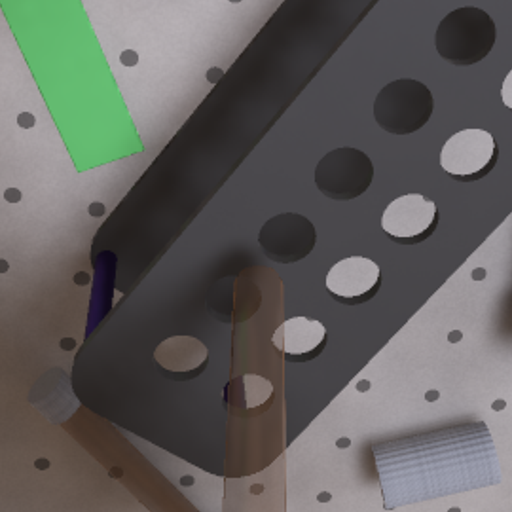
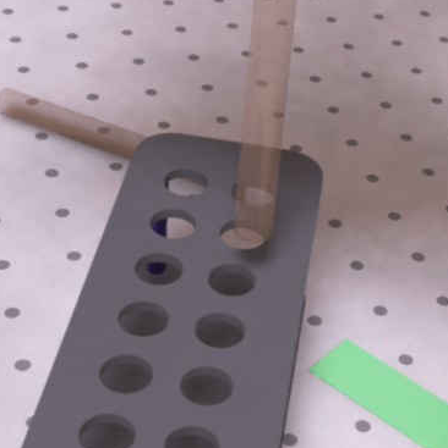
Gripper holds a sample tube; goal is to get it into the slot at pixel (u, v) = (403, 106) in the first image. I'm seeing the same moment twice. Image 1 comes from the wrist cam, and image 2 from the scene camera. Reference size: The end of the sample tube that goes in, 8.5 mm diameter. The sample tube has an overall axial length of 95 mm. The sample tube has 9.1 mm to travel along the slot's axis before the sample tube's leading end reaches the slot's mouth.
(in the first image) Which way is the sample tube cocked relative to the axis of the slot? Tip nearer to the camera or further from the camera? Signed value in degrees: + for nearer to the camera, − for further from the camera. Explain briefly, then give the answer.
Tip at (258, 281)
30 mm back along its center line: (256, 428)
If it were straight, that would be at (276, 403)
The difference has a component of 19.4 px further from the camera
At about 5.52 px/mm, that's 19.4 / 5.52 = 3.5 mm
Its back end leans asin(3.5 / 30) = 7° that way, so its tip points nearer to the camera
=> 7
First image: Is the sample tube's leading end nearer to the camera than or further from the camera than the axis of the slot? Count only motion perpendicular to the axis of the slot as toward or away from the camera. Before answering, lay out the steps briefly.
The first image: tip at (258, 281), slot at (403, 106)
The second image: tip at (252, 233), slot at (206, 385)
Let g be the gap along the axis, d the offset away from the first image's camera, and s the offset to the right in the first image
s ≈ -33.4 mm
In the first image it looks 13.9 mm out along the axis: 0.46 g + 0.86 d + 0.2 s = 13.9
In the second image it looks 33.7 mm out along the axis: 0.68 g + 0.48 d - 0.55 s = 33.7
Solving: g = 9.1 mm, d = 19.1 mm
=> further
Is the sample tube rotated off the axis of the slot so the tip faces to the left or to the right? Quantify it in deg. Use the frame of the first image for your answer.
right, 8°
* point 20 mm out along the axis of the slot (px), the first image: (433, 159)
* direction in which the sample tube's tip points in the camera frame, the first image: [0.00, -0.50, 0.87]
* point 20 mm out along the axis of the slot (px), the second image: (212, 313)
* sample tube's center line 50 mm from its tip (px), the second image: (273, 15)
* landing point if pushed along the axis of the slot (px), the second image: (249, 264)
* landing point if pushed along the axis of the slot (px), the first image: (254, 252)
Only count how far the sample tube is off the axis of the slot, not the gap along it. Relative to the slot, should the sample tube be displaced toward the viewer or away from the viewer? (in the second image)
Toward the viewer
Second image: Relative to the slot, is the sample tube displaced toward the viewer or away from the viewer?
Away from the viewer
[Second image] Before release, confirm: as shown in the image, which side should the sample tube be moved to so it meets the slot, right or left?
Left
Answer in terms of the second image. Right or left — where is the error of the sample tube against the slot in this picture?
Right
